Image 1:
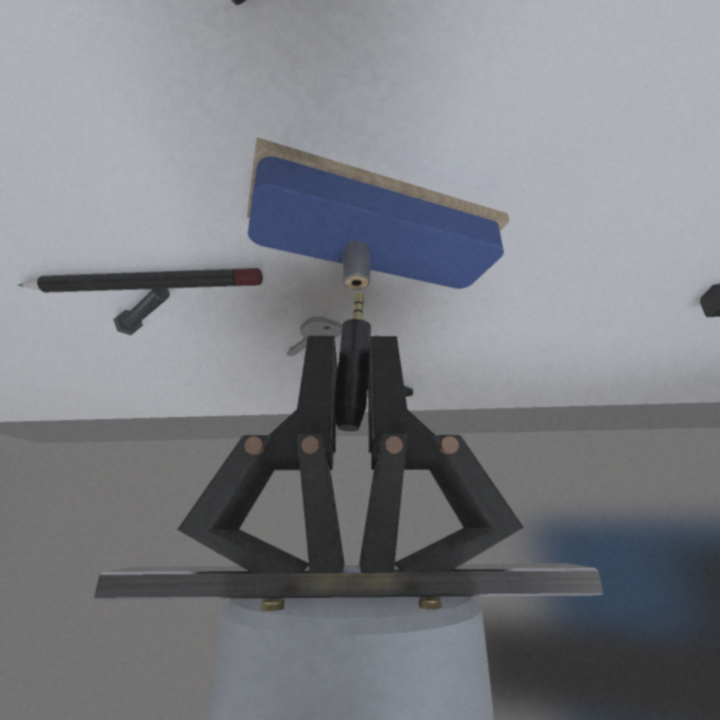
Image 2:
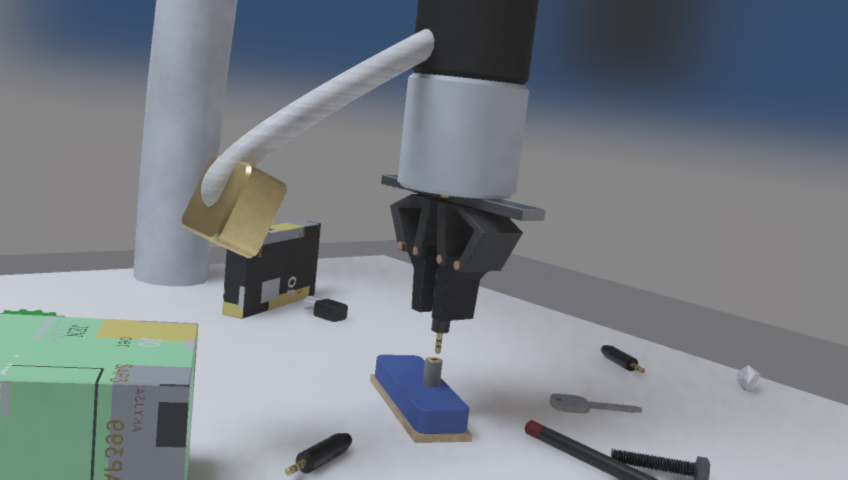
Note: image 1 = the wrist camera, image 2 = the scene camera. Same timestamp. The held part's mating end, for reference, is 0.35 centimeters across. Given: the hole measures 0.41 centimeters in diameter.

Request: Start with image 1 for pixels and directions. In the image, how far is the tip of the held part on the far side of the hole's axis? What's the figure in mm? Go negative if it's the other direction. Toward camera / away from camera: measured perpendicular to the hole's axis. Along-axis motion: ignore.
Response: 2.9

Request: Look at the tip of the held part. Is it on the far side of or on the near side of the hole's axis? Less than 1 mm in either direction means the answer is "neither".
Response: Far side

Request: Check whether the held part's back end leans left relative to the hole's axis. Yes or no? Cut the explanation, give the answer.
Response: Yes

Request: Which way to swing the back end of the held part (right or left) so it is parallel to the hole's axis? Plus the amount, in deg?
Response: 4° right

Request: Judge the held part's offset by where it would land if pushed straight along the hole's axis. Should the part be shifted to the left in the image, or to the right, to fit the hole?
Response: It should be shifted to the left.

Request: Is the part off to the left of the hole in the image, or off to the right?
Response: It's off to the right.

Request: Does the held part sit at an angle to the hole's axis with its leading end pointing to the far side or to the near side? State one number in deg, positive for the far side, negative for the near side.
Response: 4

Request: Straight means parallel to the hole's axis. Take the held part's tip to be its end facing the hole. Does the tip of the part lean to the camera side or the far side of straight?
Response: It leans to the far side, by 4°.
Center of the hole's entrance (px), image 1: x=356, y=282
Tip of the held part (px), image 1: x=359, y=294
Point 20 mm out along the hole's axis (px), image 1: x=356, y=331
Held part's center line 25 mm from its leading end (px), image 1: x=354, y=354
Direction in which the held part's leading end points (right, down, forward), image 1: [0.07, -0.89, 0.45]
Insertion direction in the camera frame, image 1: [-0.01, -0.92, 0.40]
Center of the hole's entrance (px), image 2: x=434, y=359
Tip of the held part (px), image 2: x=437, y=353
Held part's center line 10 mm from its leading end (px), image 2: x=439, y=336
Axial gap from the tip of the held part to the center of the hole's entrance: 3.1 mm
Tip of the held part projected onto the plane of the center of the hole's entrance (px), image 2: x=437, y=358
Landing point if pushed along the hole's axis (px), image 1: x=359, y=287
